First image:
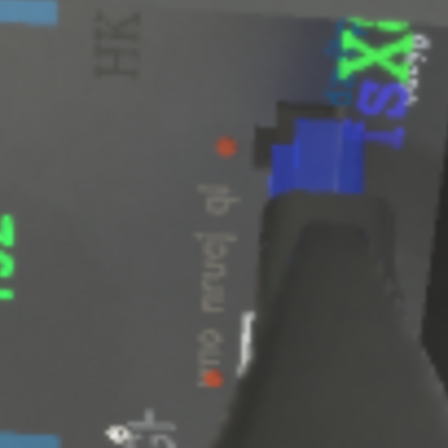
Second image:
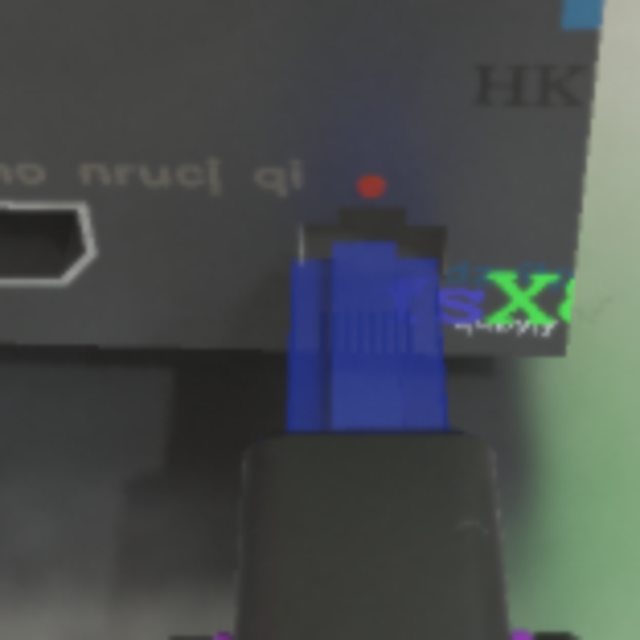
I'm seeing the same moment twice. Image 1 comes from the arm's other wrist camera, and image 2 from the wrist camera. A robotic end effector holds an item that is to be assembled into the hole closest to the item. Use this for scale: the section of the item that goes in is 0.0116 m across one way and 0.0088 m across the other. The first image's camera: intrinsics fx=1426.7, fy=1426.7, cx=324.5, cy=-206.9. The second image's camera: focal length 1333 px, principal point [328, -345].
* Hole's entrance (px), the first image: [307, 150]
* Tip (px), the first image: [324, 166]
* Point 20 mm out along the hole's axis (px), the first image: [304, 289]
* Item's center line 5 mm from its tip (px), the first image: [324, 196]
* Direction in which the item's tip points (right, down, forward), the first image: [0.00, -0.38, 0.93]
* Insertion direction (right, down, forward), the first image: [0.00, -0.42, 0.91]
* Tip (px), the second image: [364, 281]
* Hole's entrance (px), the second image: [372, 251]
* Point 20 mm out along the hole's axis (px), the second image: [368, 512]
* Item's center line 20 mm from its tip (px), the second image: [370, 549]
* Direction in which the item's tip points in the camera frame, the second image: [0.00, -0.53, 0.85]
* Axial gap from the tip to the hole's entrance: 1.5 mm
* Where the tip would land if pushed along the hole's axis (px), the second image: [365, 264]
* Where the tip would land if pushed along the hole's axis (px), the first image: [324, 156]
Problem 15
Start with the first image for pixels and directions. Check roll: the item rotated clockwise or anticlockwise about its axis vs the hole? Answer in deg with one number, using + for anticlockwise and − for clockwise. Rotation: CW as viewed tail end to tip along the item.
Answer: 0
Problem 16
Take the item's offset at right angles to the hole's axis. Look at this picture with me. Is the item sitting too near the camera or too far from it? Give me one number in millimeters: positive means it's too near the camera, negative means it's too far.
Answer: -0.8 mm
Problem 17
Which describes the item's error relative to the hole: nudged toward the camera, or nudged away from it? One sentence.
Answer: It's nudged away from the camera.
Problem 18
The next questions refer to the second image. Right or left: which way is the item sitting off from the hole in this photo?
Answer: left
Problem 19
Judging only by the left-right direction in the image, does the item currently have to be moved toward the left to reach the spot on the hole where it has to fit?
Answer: No
